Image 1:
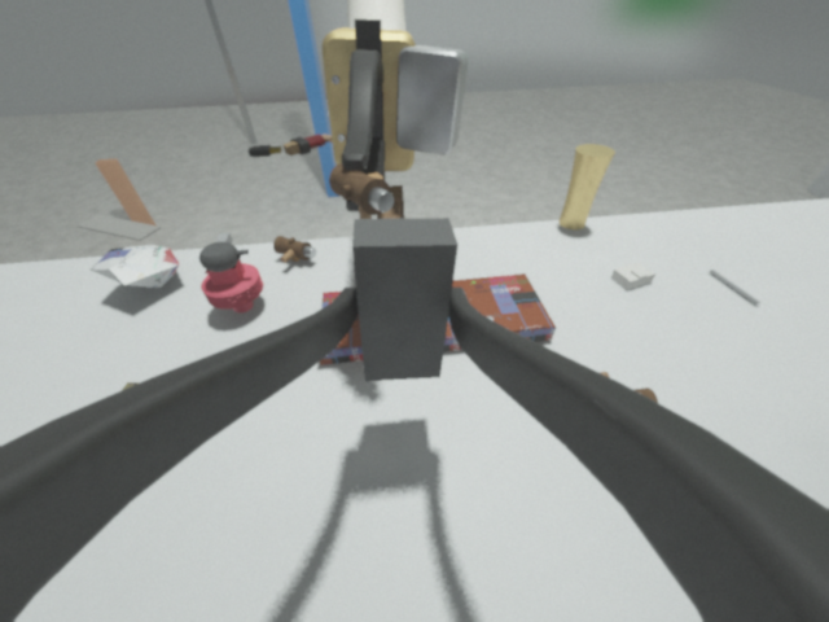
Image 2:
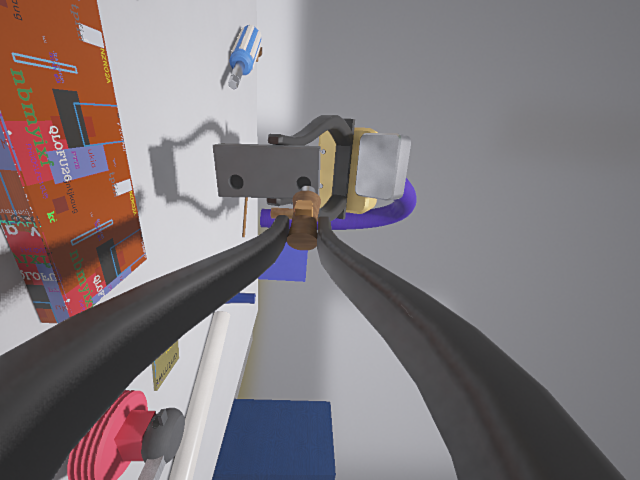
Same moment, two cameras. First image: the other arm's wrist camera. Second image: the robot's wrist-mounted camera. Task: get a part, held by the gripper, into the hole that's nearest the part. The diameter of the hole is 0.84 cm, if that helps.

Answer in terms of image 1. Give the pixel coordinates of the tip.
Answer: [385, 202]
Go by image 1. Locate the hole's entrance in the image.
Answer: [384, 243]
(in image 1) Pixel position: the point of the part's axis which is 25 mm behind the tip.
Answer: [349, 182]
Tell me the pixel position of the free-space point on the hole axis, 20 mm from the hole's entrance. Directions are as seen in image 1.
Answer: [383, 214]
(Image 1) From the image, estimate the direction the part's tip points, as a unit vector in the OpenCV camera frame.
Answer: [0.62, 0.50, -0.60]
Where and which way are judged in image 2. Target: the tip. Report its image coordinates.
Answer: [308, 191]
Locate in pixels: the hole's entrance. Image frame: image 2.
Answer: [303, 184]
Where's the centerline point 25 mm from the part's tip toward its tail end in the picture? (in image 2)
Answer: [303, 233]
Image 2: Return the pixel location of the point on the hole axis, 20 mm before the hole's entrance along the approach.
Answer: [301, 191]
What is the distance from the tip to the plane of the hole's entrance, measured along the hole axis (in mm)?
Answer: 22.7 mm
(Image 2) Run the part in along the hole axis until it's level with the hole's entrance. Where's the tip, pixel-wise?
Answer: [309, 182]
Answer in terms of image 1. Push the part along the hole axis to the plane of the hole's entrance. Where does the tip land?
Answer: [388, 235]
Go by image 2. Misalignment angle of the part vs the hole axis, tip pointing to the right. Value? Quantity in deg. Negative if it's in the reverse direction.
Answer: 3.8
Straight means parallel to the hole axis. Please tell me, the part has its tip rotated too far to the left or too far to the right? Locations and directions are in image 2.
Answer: Too far to the right.
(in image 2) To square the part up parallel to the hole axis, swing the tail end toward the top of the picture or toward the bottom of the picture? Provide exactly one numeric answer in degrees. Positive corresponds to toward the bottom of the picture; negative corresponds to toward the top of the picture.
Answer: -33.3
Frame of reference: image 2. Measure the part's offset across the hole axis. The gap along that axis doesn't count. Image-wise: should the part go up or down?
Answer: Down
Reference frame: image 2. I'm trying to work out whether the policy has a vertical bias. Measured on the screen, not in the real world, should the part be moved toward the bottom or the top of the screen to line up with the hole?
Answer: Bottom
